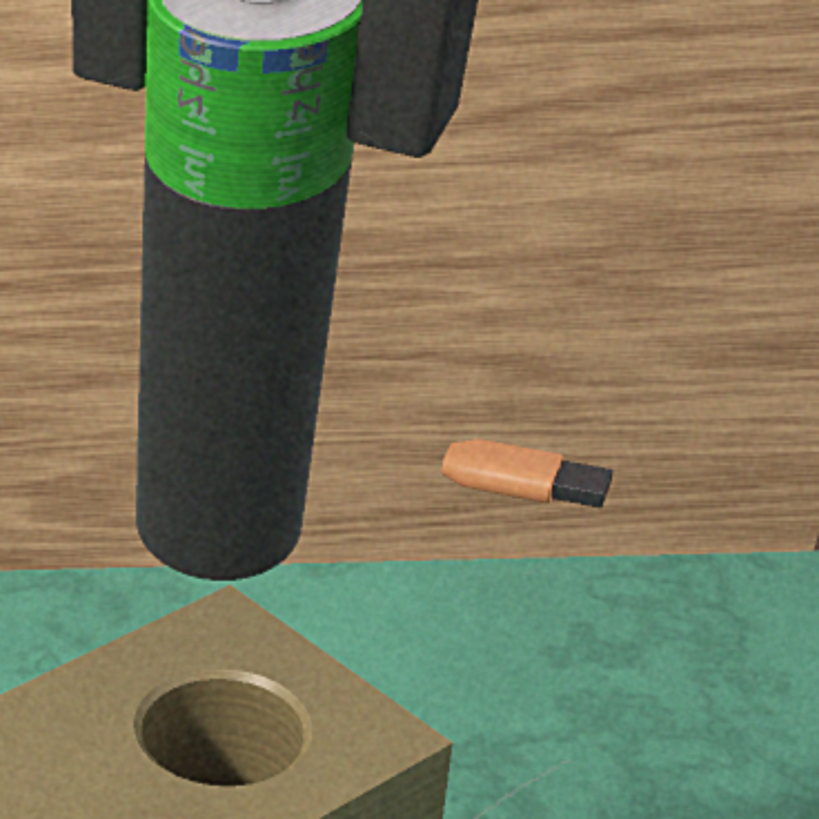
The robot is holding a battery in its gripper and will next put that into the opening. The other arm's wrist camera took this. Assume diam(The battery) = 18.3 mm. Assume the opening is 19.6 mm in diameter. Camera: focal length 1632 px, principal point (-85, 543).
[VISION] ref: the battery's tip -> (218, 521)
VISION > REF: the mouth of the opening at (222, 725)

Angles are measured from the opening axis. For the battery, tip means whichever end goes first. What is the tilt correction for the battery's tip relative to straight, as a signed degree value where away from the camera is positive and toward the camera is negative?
-13°
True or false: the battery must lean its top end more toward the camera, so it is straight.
False
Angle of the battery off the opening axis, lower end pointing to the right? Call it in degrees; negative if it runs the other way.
-2
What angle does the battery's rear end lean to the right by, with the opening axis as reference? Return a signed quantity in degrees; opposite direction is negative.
+2
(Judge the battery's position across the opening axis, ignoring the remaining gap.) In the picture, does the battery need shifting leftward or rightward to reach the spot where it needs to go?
It needs shifting rightward.
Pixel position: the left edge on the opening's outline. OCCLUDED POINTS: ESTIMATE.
(141, 721)
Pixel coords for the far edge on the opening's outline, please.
(223, 673)
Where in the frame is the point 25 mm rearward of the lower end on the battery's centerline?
(231, 352)
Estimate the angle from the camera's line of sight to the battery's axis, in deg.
43
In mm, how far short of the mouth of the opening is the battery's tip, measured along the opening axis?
30.1 mm
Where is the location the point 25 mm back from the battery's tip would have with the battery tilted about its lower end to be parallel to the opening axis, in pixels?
(222, 320)
